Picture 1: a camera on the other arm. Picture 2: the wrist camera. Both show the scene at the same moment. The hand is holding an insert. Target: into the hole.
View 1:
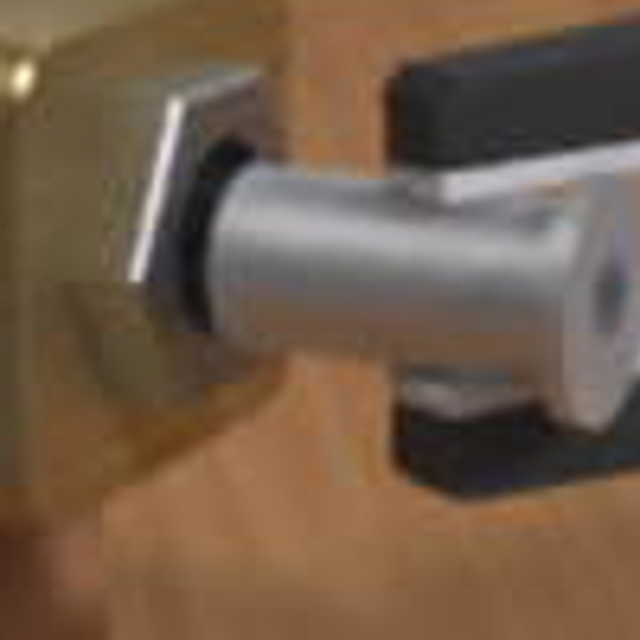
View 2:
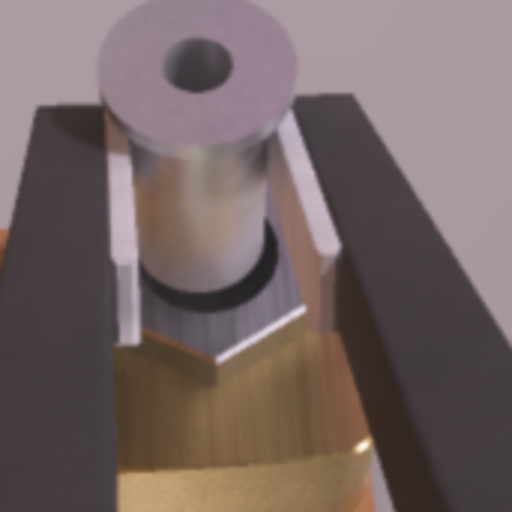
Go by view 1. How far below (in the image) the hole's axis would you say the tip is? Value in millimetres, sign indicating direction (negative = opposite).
0.9
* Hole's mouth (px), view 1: (224, 239)
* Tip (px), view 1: (250, 255)
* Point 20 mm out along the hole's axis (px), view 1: (472, 270)
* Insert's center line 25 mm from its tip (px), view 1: (565, 295)
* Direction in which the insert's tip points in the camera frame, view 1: [-0.92, -0.15, 0.35]
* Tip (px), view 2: (199, 237)
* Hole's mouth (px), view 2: (207, 251)
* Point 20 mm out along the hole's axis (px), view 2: (207, 138)
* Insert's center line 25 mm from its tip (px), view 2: (197, 88)
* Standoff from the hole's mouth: 2.3 mm
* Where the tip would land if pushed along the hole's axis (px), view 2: (199, 249)
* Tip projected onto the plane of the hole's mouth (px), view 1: (222, 252)
